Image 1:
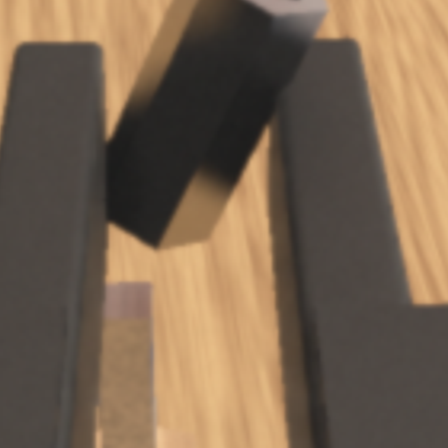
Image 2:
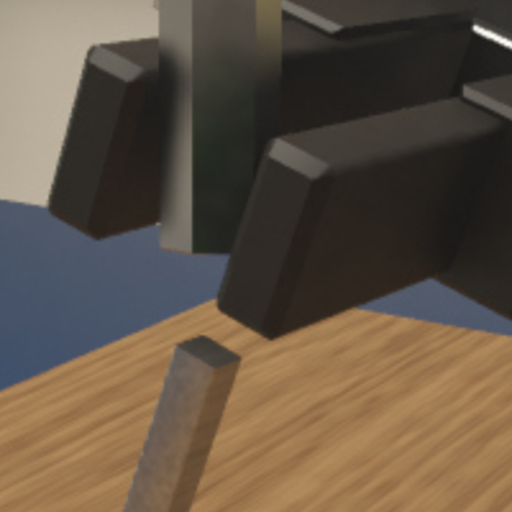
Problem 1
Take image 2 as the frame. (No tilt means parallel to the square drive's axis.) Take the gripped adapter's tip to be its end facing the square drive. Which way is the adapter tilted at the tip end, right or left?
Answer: Right

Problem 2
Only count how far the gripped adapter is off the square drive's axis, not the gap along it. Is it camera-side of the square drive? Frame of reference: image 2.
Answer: No.

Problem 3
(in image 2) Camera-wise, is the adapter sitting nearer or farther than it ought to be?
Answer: farther

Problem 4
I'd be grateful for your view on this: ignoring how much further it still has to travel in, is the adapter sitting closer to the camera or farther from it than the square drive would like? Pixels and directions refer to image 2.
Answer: farther

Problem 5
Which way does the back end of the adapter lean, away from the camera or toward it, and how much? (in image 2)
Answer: Away from the camera, 14 degrees.

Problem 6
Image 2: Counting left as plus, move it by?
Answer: -2.8 mm
